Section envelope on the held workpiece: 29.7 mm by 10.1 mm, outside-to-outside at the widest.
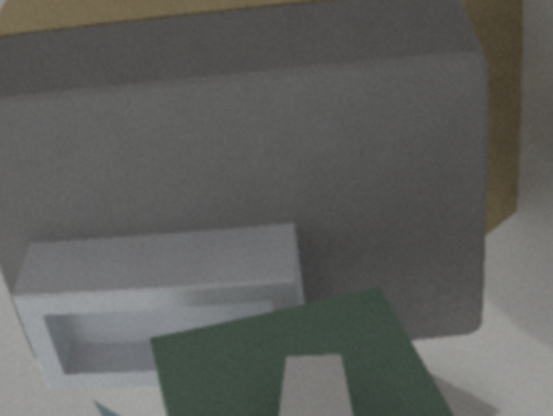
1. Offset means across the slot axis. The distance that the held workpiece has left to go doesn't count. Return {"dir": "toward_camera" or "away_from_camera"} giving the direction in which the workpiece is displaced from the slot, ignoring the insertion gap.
{"dir": "toward_camera"}
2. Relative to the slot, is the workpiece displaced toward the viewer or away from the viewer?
Toward the viewer
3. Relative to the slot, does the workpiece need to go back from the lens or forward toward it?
Back from the lens, 7.6 mm.
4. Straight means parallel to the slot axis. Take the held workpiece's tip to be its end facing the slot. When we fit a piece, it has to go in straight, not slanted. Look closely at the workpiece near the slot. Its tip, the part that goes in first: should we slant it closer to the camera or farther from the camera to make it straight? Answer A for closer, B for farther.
A
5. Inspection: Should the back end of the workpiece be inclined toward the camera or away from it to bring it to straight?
The back end should be inclined 3.4° away from the camera.
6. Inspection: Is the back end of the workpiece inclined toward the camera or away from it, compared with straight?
The back end is inclined 3.4° toward the camera.
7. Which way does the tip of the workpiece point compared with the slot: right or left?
Left
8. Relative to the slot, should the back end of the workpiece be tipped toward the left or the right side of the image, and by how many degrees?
Toward the left side, 15.5 degrees
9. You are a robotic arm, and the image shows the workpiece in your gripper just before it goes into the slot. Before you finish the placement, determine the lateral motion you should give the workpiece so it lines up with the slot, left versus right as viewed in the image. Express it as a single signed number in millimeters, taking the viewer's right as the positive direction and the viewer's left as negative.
-14.1 mm
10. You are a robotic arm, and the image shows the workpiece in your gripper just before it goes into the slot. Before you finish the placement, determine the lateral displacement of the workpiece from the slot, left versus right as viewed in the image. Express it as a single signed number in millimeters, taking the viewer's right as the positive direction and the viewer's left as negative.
+14.1 mm
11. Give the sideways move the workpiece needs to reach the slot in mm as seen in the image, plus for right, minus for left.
-14.1 mm
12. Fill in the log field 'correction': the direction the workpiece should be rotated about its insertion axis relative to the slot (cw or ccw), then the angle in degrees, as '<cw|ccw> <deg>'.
ccw 3.5
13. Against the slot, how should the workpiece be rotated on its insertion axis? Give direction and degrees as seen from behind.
Anticlockwise 3.5°
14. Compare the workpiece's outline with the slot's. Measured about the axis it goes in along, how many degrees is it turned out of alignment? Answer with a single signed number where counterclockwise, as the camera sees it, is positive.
-3.5 degrees
